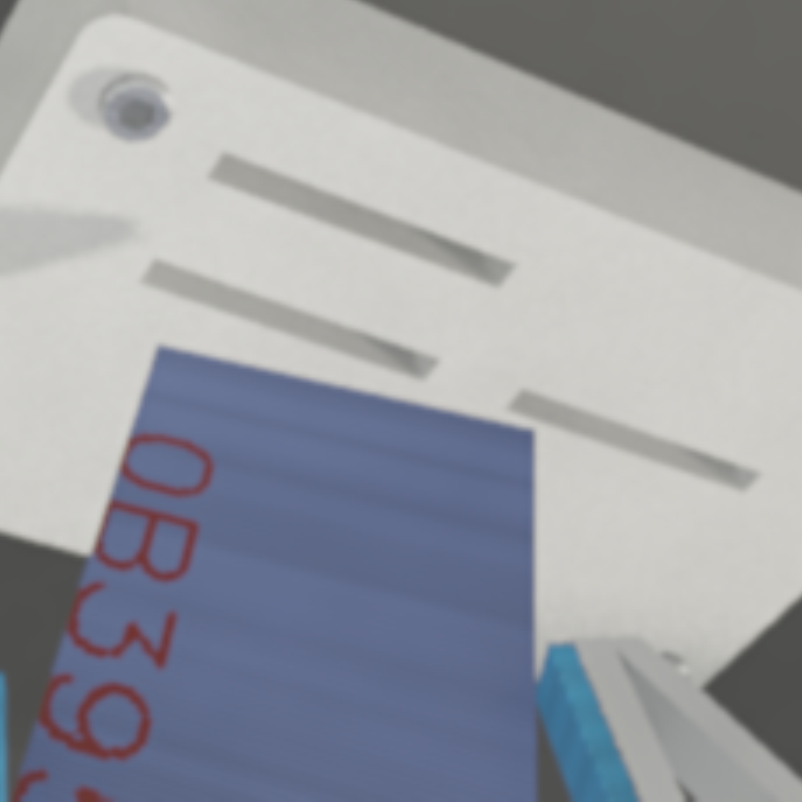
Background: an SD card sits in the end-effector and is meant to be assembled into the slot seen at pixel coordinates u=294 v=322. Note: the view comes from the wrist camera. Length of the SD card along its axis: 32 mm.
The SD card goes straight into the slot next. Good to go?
No. Swing the SD card's rear end 20° right, pivoting on its leading end. Roll it 26° clockwise, as seen from its rear end. Move the SD card 1.6 mm left and 3.1 mm away from the camera. Then guide it straight in.
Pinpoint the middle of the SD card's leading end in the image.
(338, 393)
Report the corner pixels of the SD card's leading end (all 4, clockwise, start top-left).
(157, 341), (535, 426), (529, 448), (157, 362)
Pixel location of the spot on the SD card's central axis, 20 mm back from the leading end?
(290, 701)
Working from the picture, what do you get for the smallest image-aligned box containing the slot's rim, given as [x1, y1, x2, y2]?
[137, 257, 441, 382]
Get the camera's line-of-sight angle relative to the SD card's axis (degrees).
50°
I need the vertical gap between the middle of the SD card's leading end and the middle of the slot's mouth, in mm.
10.1 mm
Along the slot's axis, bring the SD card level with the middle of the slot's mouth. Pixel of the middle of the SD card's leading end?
(306, 285)
